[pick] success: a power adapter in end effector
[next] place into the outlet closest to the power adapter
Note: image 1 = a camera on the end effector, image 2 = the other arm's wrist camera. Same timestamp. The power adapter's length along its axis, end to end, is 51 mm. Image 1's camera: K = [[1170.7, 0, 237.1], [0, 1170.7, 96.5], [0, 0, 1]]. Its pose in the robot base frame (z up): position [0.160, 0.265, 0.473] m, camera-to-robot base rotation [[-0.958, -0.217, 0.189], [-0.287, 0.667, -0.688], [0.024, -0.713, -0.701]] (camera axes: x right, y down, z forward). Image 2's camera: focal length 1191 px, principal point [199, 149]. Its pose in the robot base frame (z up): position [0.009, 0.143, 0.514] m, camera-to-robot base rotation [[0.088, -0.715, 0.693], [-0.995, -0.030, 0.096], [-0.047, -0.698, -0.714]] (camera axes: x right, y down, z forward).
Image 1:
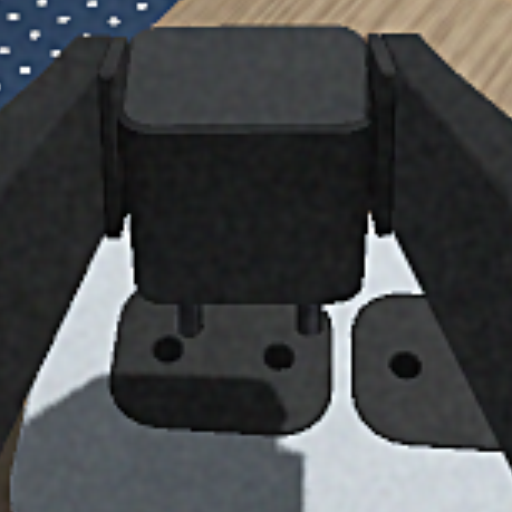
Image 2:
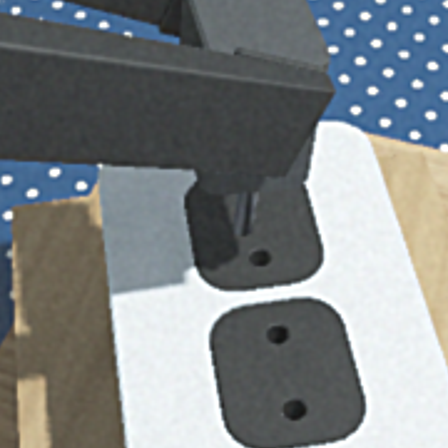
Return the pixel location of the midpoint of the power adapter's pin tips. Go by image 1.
[249, 328]

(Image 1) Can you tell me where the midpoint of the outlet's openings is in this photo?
[223, 353]

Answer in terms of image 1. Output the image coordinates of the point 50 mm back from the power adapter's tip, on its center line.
[247, 76]

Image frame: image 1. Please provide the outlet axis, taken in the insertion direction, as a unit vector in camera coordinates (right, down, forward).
[-0.02, 0.71, 0.70]

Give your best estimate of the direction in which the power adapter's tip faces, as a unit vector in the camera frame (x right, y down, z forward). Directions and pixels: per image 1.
[0.01, 0.79, 0.61]

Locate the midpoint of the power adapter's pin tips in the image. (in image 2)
[233, 199]

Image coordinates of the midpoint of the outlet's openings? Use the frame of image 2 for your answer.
[252, 226]

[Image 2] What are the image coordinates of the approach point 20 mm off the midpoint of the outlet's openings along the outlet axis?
[251, 167]

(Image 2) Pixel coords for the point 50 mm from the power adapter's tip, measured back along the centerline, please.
[254, 17]

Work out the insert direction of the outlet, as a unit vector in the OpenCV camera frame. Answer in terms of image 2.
[0.05, 0.70, 0.71]

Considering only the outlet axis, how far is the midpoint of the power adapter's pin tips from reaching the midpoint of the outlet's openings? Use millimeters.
15.0 mm

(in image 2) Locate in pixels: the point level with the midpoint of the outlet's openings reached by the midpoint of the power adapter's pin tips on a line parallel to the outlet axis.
[234, 243]

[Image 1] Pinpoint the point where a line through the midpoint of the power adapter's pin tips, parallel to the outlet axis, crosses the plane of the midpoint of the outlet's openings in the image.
[246, 380]

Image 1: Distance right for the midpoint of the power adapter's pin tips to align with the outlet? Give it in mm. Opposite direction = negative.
-4.2

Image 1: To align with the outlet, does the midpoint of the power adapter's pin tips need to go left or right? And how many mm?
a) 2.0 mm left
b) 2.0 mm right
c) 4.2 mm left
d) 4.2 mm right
c

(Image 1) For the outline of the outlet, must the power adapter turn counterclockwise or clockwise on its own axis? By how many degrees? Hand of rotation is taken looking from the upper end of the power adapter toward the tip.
Clockwise, 3.5°

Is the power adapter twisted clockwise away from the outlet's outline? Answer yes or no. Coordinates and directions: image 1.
No

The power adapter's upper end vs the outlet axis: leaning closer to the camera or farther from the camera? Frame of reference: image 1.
Farther

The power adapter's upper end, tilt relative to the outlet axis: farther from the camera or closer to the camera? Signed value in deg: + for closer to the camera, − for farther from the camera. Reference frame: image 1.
-6.9

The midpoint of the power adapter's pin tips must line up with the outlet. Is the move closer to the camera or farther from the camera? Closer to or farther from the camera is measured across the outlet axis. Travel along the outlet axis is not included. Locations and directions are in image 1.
Farther

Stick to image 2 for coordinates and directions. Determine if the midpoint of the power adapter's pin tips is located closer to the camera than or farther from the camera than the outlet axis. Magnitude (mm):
Closer, 5.0 mm
